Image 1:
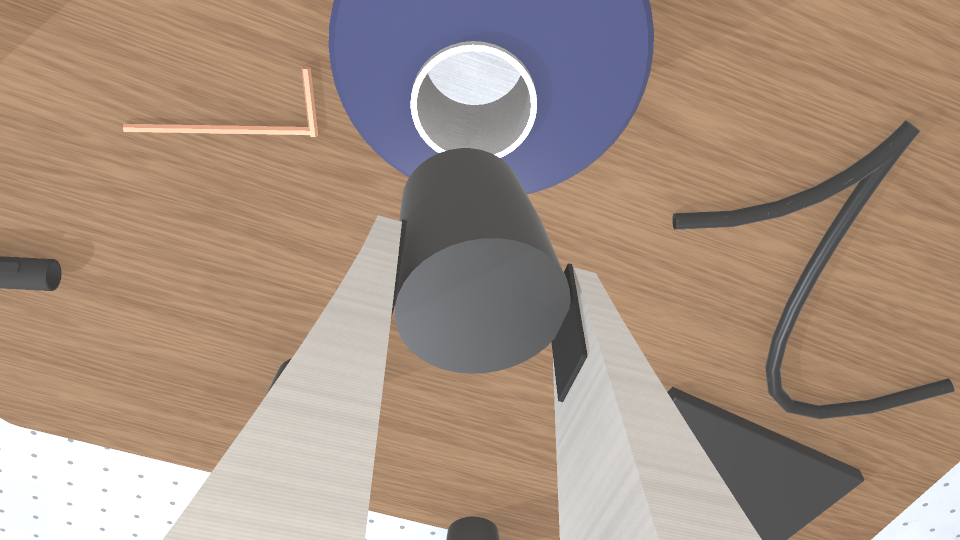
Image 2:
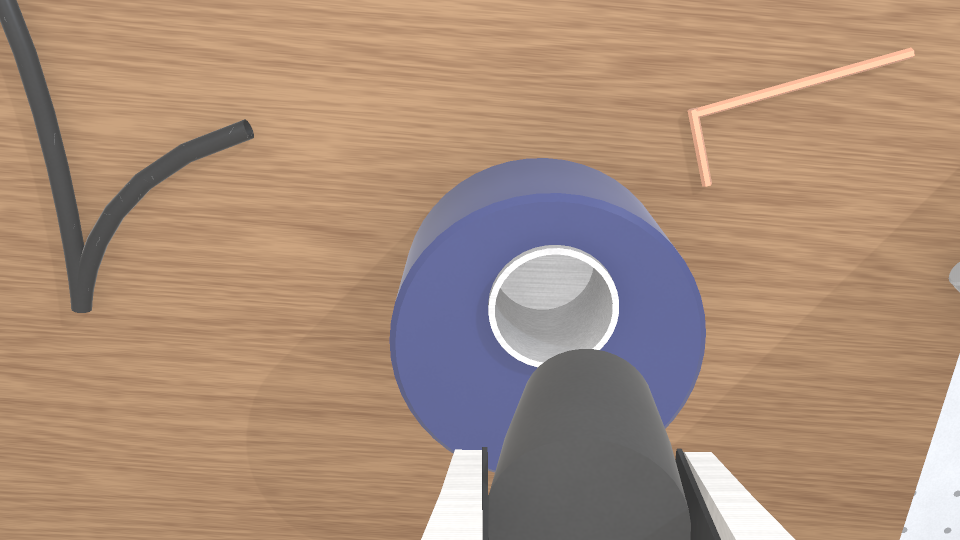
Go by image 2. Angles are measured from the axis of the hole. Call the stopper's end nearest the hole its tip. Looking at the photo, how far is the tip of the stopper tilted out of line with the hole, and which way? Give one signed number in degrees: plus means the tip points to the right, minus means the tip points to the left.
7°

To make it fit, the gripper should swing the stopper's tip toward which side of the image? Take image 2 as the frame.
Left

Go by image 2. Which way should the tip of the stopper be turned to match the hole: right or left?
Left

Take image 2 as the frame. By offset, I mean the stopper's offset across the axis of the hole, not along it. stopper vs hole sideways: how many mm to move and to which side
2 mm, left

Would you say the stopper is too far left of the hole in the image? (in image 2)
No
